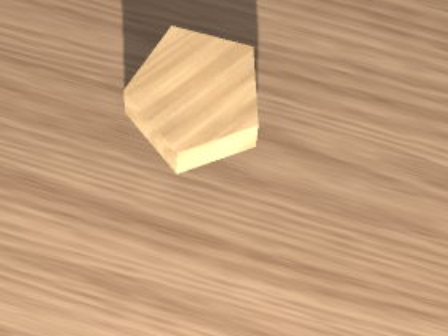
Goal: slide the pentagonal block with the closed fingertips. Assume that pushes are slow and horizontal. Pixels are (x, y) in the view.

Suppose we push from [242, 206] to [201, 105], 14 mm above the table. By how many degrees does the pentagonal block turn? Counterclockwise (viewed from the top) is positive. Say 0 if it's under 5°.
0

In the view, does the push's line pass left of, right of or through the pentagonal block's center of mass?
Through it

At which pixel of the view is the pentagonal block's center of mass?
[196, 98]

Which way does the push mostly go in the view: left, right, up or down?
up
